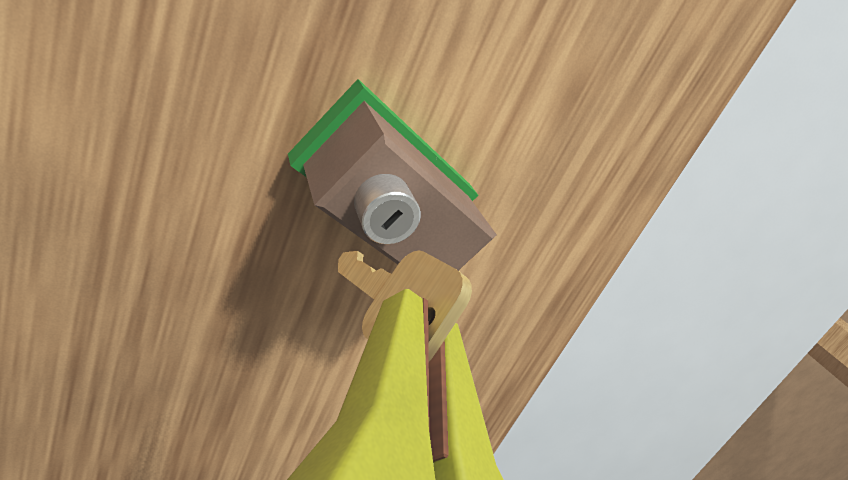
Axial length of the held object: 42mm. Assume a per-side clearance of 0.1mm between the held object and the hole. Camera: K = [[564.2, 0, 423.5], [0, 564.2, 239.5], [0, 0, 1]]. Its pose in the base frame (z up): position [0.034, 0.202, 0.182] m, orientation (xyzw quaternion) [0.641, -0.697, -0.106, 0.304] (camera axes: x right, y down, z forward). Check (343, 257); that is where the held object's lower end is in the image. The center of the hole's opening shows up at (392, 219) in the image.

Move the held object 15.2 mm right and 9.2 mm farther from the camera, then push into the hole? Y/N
No. Tilt the held object's back end 19 deg left and 8 deg farther from the camera, pivoting on its tip. Then make that move, and slide it straight in.

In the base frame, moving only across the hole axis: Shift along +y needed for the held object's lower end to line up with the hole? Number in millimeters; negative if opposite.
-17.1

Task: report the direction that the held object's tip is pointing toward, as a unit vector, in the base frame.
[-0.22, 0.28, -0.93]

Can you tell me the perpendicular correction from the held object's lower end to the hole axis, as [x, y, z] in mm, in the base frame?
[-4.9, -17.1, 0.0]

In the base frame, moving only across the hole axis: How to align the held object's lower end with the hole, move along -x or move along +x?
-x

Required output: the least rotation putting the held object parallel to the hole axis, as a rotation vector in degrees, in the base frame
[-16, -13, 0]
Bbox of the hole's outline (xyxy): [380, 209, 403, 230]
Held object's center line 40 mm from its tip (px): (436, 323)
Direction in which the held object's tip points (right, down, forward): [-0.54, -0.28, 0.80]
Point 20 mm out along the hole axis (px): (411, 259)

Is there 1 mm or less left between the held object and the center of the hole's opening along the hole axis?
No
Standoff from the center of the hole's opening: 21.1 mm
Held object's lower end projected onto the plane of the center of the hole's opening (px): (329, 213)
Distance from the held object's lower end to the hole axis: 17.8 mm
